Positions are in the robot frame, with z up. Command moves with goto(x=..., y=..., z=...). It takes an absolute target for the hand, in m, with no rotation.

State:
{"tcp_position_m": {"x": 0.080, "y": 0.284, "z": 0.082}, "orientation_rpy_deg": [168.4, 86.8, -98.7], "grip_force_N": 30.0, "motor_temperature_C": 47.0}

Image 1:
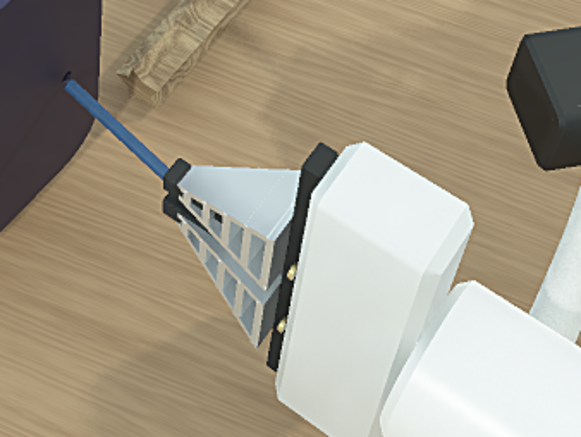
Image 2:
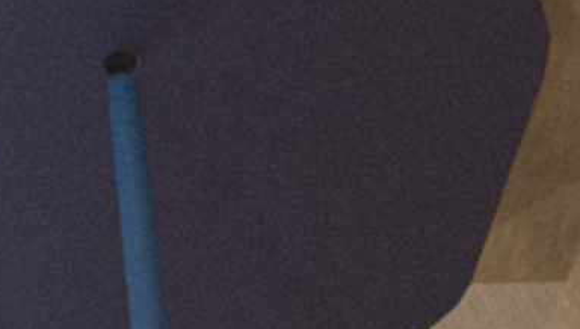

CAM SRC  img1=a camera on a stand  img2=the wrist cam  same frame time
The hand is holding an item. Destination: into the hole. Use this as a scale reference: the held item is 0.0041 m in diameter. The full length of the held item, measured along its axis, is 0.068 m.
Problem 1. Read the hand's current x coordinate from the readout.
0.080 m
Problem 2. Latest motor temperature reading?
47.0 C
